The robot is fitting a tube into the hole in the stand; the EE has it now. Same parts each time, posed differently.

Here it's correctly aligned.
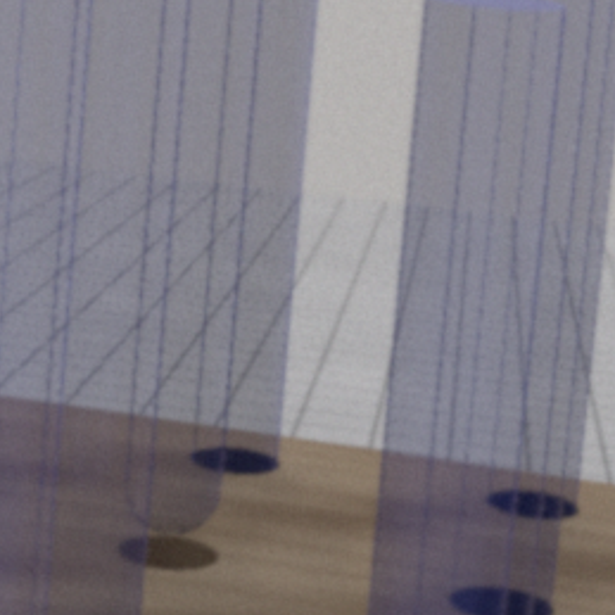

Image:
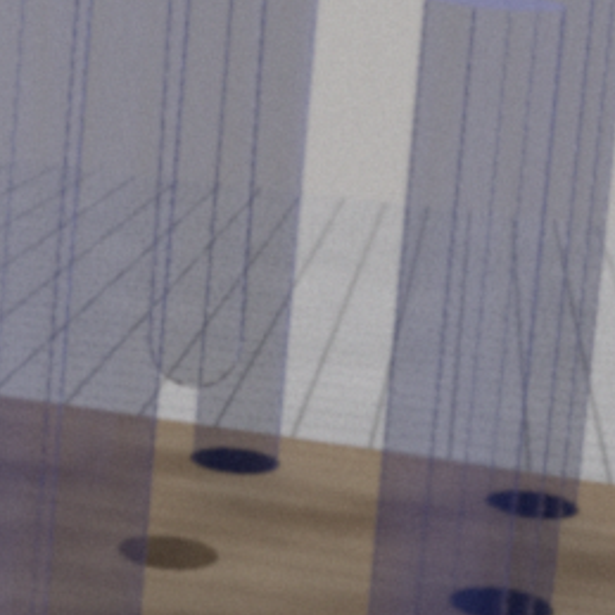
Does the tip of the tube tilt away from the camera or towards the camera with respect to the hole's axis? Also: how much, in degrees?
2° away

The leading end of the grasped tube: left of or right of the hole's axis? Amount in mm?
0.9 mm right

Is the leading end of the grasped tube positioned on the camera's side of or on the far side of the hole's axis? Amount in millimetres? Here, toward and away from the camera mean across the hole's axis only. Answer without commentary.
6.1 mm to the far side

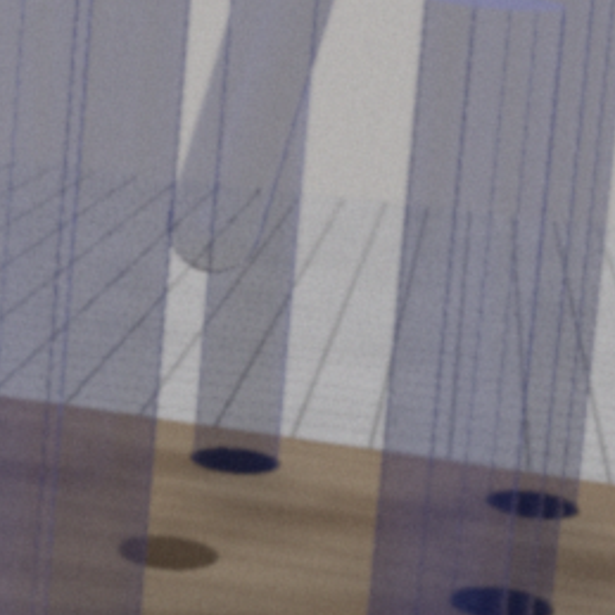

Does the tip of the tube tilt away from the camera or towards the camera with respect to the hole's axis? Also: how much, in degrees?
8° towards

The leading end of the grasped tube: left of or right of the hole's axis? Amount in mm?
0.8 mm right

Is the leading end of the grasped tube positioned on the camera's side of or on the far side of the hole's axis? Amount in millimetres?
4.7 mm to the far side

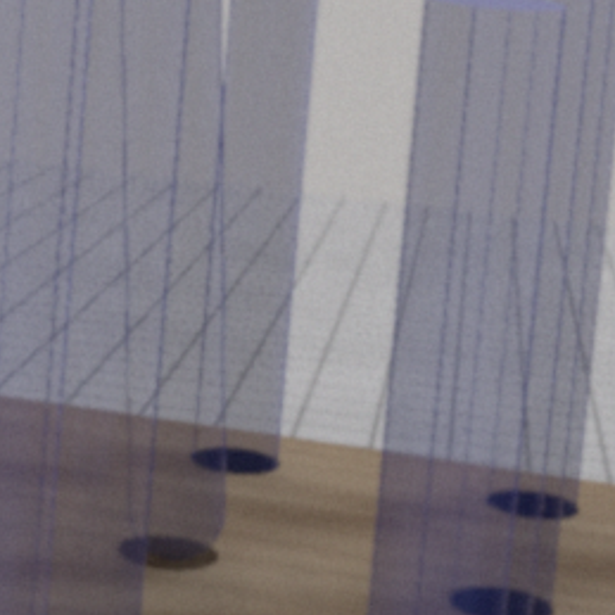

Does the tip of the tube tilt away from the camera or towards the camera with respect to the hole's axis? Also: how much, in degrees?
2° away

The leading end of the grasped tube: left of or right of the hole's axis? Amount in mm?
0.8 mm right

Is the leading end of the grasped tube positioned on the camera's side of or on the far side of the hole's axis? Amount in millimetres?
1.3 mm to the camera's side

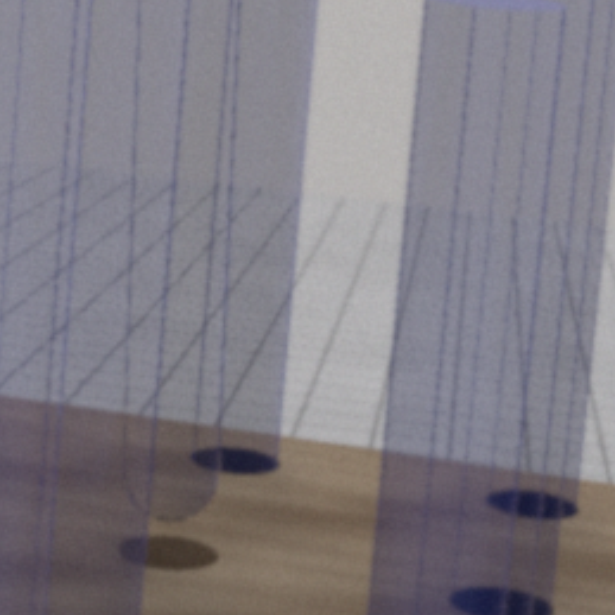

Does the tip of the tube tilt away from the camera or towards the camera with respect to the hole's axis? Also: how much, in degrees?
9° away

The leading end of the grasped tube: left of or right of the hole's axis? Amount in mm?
0.2 mm left

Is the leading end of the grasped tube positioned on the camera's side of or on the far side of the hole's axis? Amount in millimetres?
0.2 mm to the far side

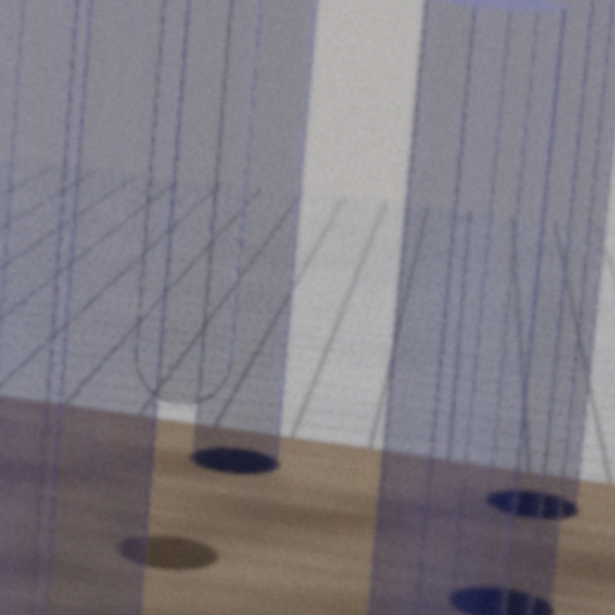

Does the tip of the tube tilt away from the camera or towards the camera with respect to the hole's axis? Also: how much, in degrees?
0°

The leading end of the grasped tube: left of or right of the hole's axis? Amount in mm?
0.0 mm

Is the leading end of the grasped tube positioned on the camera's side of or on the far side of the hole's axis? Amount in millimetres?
0.1 mm to the camera's side

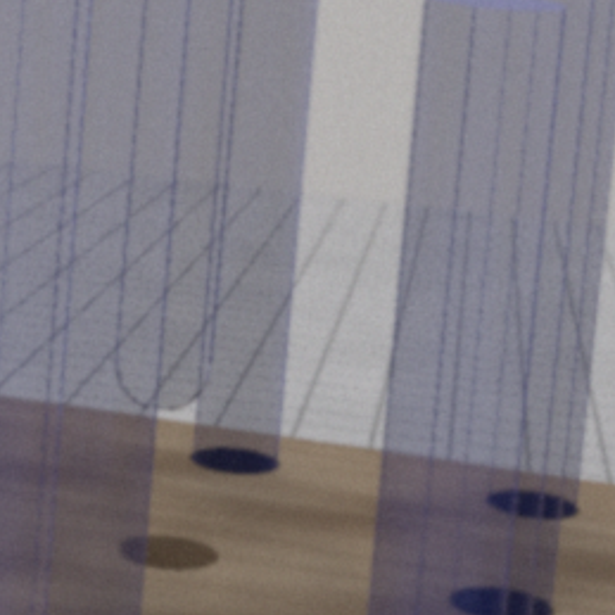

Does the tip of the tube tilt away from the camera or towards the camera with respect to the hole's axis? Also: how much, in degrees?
2° away

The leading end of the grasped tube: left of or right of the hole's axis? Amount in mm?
1.7 mm left

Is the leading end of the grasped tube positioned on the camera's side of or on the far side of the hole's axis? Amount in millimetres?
1.2 mm to the far side

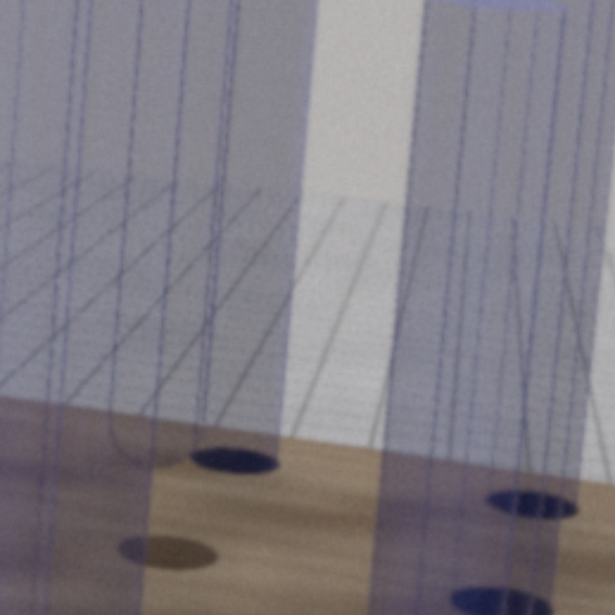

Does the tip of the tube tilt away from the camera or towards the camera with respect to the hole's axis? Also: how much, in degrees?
0°

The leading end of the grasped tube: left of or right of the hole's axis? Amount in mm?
1.8 mm left

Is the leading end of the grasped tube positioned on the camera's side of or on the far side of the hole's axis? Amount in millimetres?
0.7 mm to the far side
